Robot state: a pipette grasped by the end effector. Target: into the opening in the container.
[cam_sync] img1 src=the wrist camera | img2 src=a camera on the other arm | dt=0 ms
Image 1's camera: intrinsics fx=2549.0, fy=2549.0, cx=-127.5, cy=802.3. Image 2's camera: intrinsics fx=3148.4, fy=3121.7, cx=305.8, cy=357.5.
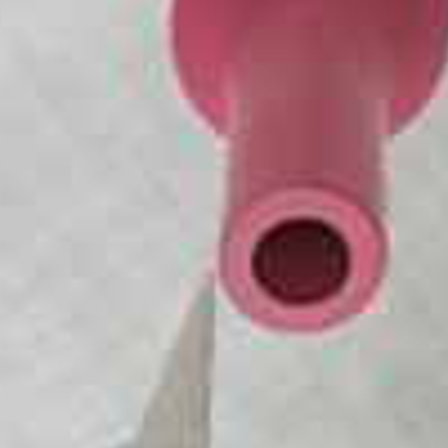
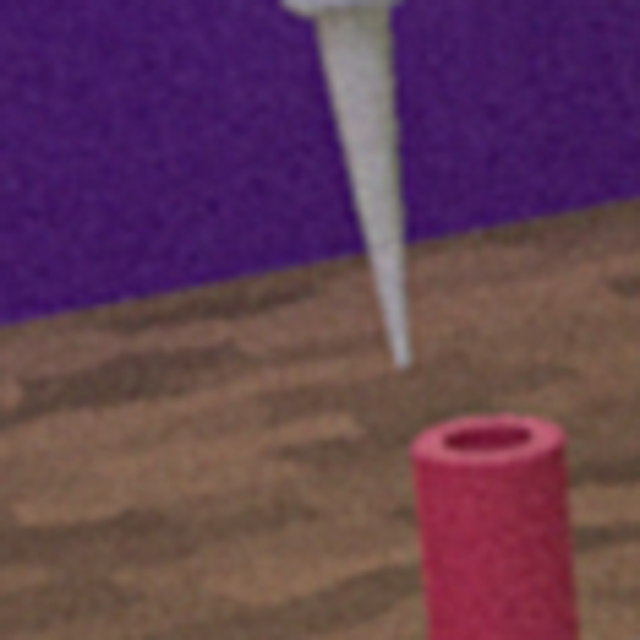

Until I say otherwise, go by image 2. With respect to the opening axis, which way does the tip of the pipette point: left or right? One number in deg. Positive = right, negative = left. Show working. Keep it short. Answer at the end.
Tip at [403, 362]
30 mm back along its center line: [357, 55]
If it were straight, that would be at [376, 53]
The difference has a component of 19.1 px left
At about 10.88 px/mm, that's 19.1 / 10.88 = 1.8 mm
Its tail end leans asin(1.8 / 30) = 3° that way, so its tip points right
Final answer: 3

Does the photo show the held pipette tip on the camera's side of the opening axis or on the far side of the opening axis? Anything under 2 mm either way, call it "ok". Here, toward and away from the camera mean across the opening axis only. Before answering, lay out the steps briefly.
Image 2: tip at [403, 362], opening at [487, 438]
Image 1: tip at [209, 277], opening at [301, 262]
Let g be the gap along the axis, d the offset away from image 2's camera, and s the offset to the right in image 2
s ≈ -7.3 mm
In image 2 it looks 7.8 mm out along the axis: 0.95 g + 0.31 d = 7.8
In image 1 it looks 1.3 mm out along the axis: 0.46 g - 0.88 d - 0.09 s = 1.3
Solving: g = 7.2 mm, d = 3.0 mm
Final answer: Far side

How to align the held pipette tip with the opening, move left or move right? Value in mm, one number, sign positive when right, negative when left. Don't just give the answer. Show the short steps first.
Tip at [403, 362], opening at [487, 438]
Gap along the axis ≈ 7.2 mm
Pushed straight in, it lands at [409, 434]
Its miss has a component of 77.3 px left
Scale that way ≈ 10.57 px/mm
Offset = 77.3 / 10.57 = 7.3 mm
Final answer: 7.3
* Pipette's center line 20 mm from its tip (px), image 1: [182, 398]
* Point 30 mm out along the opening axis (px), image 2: [462, 130]
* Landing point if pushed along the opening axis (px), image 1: [213, 237]
